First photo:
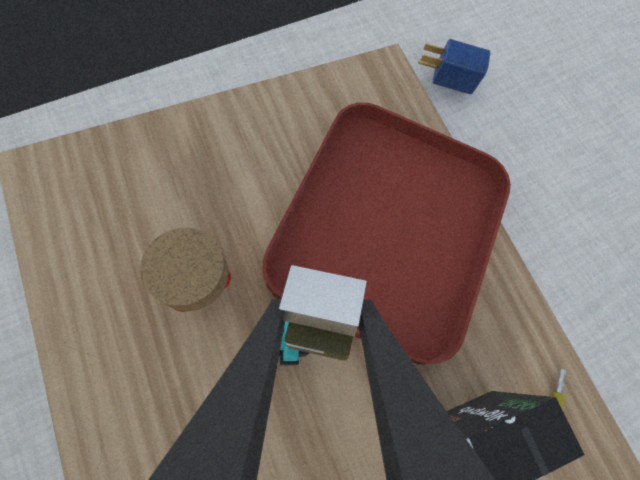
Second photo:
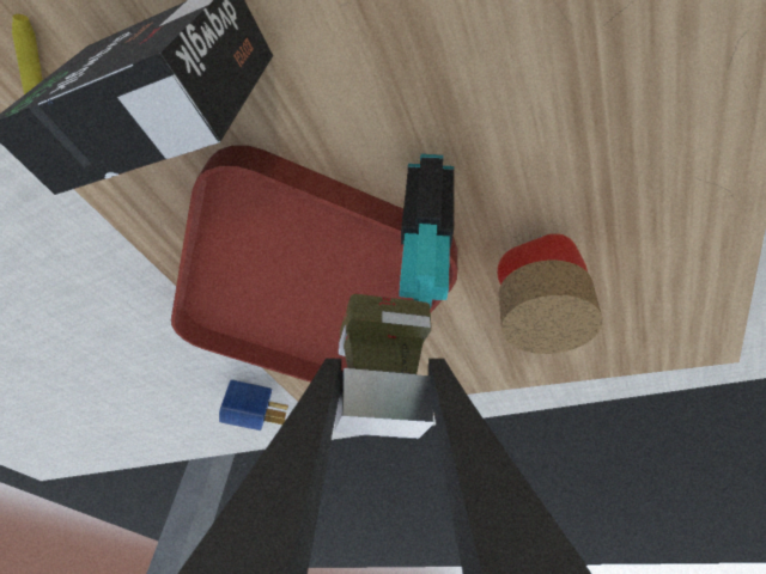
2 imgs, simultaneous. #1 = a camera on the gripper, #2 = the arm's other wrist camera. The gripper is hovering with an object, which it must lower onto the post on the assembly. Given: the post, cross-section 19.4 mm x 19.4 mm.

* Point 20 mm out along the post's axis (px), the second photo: (421, 336)
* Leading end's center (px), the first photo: (323, 323)
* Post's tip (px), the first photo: (291, 339)
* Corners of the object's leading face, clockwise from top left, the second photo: (351, 292), (431, 302), (410, 338), (339, 331)
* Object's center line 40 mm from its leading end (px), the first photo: (323, 298)
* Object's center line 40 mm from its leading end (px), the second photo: (382, 415)
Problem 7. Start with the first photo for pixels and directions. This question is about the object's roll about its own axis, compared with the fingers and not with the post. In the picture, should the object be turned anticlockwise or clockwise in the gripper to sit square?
anticlockwise
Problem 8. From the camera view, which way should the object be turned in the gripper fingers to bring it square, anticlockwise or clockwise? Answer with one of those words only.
anticlockwise
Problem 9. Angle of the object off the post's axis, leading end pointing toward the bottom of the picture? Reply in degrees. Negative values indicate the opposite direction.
9
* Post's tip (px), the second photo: (423, 296)
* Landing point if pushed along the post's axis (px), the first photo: (321, 325)
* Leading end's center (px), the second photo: (383, 317)
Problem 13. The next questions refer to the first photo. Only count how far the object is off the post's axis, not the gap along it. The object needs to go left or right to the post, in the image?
Left
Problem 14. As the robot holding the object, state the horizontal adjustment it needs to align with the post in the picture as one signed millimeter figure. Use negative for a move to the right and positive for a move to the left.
+15 mm
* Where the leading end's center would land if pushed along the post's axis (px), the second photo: (384, 305)
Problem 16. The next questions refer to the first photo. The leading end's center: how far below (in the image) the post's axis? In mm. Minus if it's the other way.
-7
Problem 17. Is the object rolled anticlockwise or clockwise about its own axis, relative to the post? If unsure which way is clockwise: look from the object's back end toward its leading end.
Clockwise
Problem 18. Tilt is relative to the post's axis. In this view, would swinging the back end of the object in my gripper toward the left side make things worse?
Yes
